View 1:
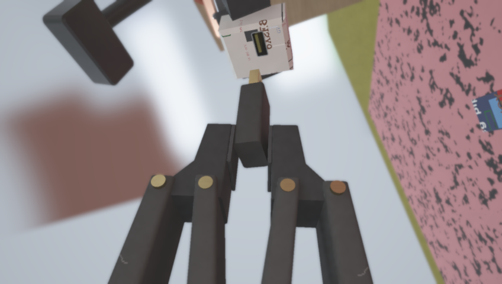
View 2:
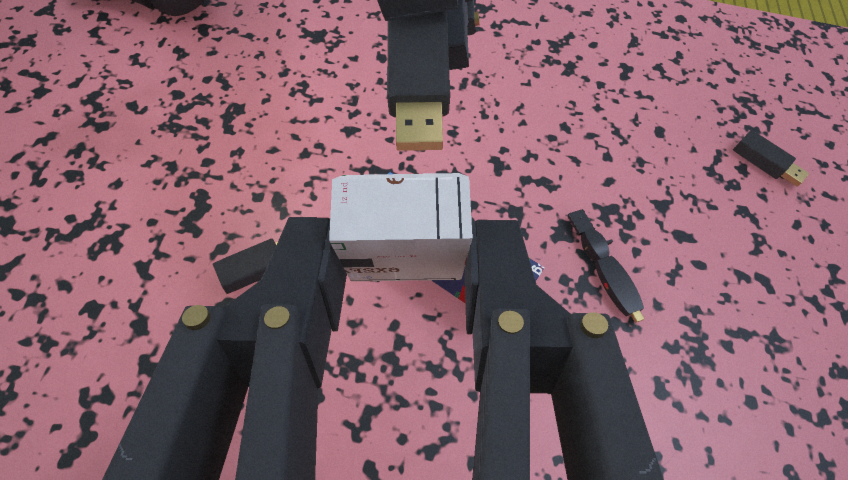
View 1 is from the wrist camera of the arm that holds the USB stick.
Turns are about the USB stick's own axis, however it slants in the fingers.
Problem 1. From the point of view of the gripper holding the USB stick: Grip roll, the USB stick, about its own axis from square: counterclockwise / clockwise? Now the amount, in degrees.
counterclockwise, 12°
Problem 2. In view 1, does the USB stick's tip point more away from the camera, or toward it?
away
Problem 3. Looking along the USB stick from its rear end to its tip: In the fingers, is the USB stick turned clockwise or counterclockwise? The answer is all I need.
counterclockwise
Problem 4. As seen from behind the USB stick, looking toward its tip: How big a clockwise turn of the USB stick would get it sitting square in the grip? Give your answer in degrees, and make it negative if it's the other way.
12
